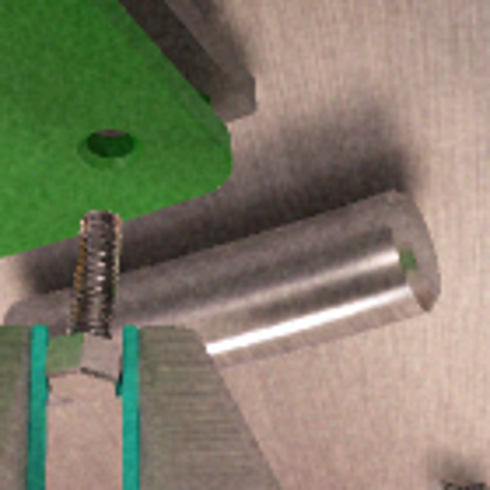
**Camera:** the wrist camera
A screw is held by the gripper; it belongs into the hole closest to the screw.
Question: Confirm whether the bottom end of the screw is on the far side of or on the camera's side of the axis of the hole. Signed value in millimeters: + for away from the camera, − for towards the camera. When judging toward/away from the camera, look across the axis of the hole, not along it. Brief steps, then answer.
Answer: Tip at (102, 220), hole at (110, 150)
Gap along the axis ≈ 13.3 mm
Pushed straight in, it lands at (106, 133)
Its miss has a component of 17.6 px towards the camera
Scale that way ≈ 4.86 px/mm
Offset = 17.6 / 4.86 = 3.6 mm
Answer: -3.6

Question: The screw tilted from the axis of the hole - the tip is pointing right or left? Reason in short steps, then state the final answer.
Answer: Tip at (102, 220)
20 mm back along its center line: (84, 373)
If it were straight, that would be at (94, 372)
The difference has a component of 10.1 px left
At about 9.52 px/mm, that's 10.1 / 9.52 = 1.1 mm
Its rear end leans asin(1.1 / 20) = 3° that way, so its tip points right
Answer: Right
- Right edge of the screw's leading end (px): (123, 222)
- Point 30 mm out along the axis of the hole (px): (100, 360)
